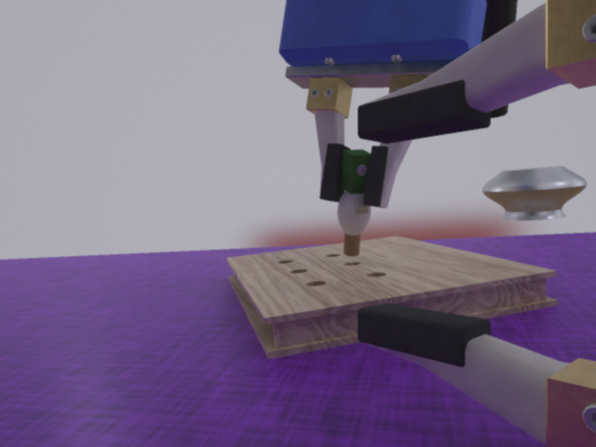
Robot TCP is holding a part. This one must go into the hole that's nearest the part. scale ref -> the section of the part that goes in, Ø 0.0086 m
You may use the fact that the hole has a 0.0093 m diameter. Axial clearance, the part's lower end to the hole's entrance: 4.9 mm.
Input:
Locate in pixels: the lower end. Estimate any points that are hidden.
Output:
[351, 253]
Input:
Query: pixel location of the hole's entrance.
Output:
[352, 263]
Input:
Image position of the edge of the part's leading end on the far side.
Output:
[351, 250]
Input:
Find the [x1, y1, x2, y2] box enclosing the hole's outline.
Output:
[343, 262, 360, 265]
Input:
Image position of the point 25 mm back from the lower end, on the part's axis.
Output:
[354, 209]
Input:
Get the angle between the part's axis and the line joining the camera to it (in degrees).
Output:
65
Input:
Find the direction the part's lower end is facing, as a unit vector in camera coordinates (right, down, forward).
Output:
[-0.01, 0.93, 0.37]
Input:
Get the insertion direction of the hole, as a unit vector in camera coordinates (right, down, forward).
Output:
[0.09, 0.99, 0.10]
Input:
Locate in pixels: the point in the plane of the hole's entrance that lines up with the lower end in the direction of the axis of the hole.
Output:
[352, 262]
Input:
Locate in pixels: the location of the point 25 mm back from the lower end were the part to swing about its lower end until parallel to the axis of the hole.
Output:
[347, 207]
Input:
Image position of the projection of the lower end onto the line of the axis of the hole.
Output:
[351, 254]
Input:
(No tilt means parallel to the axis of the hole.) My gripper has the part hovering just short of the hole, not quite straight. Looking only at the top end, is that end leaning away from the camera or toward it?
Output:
Toward the camera.
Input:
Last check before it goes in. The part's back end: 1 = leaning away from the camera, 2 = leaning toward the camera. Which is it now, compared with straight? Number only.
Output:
2
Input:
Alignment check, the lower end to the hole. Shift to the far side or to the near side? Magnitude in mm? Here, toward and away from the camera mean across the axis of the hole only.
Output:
Can't tell exactly from this view: somewhere between 12.0 mm to the near side and 0.0 mm. I'd look again from closer, or from another side.
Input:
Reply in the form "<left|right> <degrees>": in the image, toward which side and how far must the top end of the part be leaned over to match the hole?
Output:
left 7
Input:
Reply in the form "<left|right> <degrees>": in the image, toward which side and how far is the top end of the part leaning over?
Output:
right 7
